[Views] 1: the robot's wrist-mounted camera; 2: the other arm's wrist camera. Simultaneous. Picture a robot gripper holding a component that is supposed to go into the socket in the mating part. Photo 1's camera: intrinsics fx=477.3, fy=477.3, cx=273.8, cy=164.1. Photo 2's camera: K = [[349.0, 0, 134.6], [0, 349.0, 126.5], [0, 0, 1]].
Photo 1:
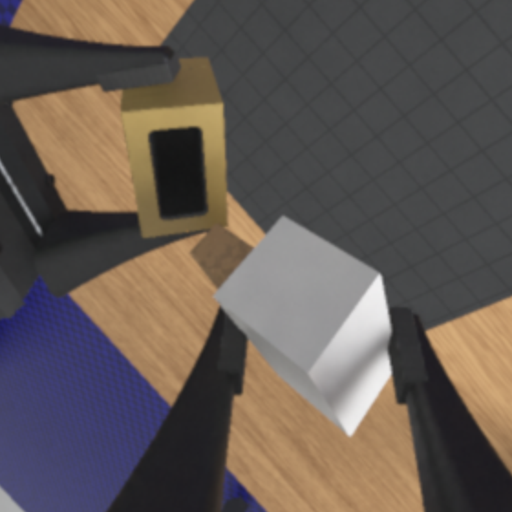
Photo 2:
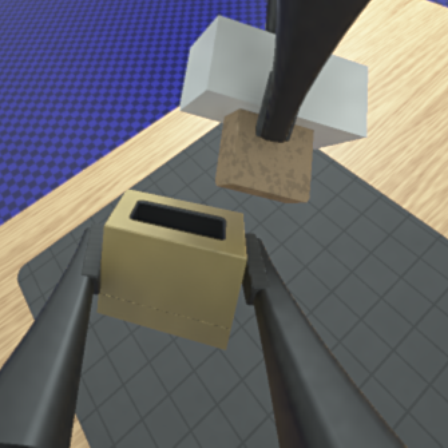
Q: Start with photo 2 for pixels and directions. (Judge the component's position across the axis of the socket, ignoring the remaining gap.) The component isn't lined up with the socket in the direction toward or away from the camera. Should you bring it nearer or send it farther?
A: Nearer
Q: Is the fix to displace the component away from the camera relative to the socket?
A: No
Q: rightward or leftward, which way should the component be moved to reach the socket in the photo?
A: leftward
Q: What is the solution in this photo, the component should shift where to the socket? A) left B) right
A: A
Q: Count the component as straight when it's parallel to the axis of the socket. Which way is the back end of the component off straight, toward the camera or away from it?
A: Away from the camera, by 34°.
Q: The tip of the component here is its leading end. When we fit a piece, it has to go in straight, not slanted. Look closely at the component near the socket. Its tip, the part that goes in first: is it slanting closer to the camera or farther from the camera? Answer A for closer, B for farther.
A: A
